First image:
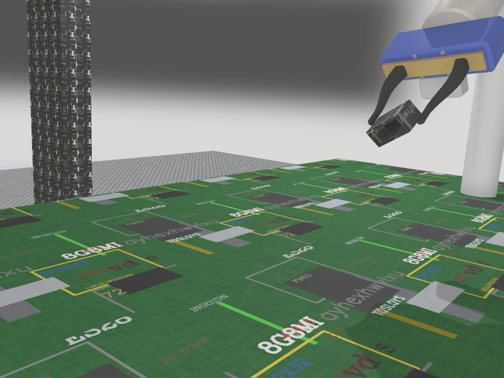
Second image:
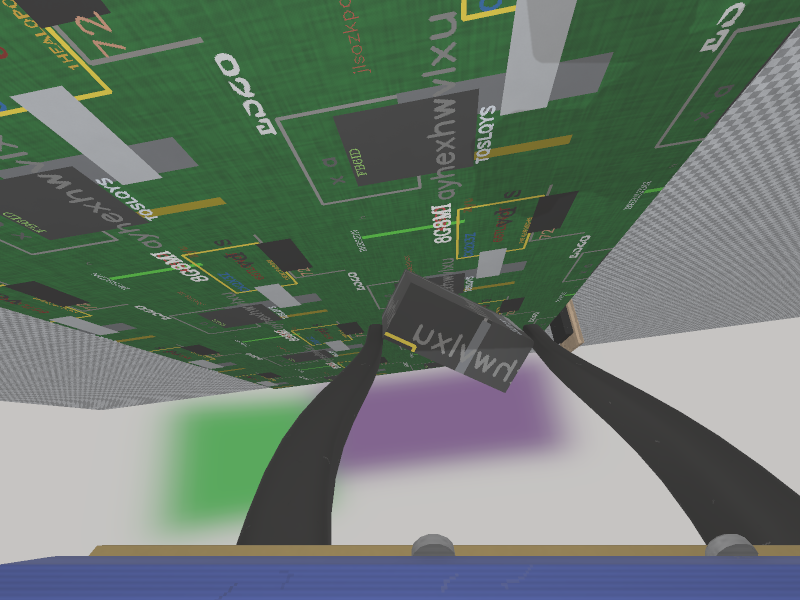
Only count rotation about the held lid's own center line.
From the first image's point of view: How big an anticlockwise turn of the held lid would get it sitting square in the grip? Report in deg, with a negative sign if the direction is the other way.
-26
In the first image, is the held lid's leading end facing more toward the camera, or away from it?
toward
